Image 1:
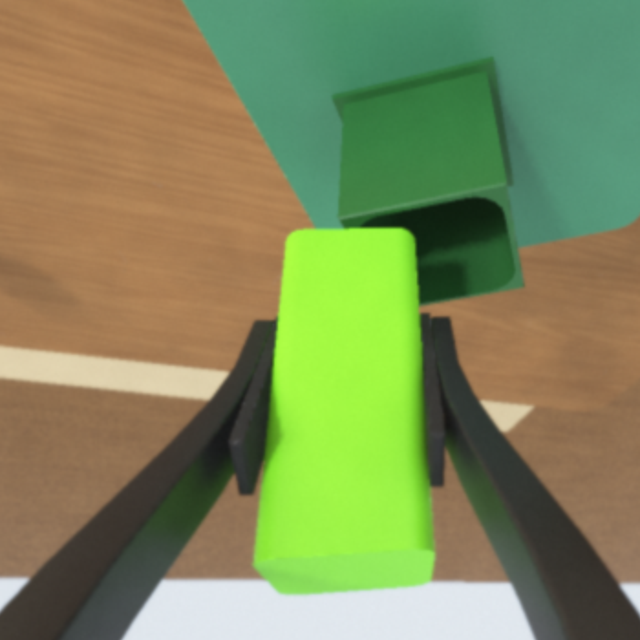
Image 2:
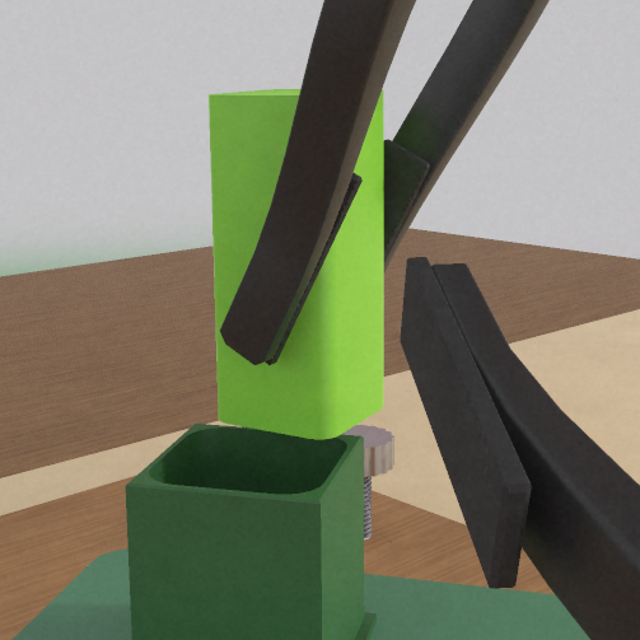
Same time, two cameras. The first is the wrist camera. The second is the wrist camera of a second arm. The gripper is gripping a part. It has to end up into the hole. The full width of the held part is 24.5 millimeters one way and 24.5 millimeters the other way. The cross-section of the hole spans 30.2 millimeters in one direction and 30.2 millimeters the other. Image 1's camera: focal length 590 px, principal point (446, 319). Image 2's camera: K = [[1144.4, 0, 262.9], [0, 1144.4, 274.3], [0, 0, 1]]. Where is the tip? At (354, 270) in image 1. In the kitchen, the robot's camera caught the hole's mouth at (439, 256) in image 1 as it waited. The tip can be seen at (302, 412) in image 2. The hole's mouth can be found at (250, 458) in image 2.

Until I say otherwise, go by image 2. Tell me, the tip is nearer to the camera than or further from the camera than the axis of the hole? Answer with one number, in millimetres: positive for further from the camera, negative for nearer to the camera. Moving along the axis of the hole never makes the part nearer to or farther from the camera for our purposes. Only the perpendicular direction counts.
15.2
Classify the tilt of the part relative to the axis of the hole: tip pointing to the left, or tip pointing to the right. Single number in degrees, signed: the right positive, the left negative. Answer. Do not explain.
0
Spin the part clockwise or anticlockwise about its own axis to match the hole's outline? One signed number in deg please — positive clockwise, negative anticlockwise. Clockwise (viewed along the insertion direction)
-15
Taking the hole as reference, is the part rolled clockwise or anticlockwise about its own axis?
clockwise
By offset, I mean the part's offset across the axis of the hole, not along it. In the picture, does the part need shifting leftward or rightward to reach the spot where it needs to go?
It needs shifting leftward.
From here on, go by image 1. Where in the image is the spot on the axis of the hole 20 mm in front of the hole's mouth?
(446, 335)
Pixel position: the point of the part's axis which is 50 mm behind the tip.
(351, 515)
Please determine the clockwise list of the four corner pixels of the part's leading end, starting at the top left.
(283, 230), (414, 227), (413, 304), (302, 307)
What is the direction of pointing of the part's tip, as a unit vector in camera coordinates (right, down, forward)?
[-0.08, -0.82, 0.57]
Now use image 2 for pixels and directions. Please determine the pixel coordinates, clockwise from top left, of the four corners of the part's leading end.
(210, 420), (279, 386), (390, 403), (328, 442)
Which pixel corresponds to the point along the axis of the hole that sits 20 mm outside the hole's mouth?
(248, 346)
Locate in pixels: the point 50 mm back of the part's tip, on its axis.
(297, 142)
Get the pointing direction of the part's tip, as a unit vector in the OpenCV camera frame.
[0.02, 0.98, 0.20]
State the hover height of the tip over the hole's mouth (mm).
3.4 mm
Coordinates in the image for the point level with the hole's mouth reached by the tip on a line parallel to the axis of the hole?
(302, 429)
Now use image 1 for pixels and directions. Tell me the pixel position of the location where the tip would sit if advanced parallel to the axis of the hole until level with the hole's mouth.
(354, 258)
